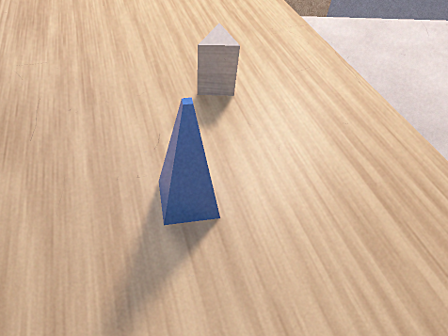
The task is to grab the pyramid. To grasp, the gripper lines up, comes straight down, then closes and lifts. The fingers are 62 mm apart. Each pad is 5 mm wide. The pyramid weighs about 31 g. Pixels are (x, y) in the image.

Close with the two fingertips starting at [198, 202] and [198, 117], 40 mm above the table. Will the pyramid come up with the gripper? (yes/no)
yes
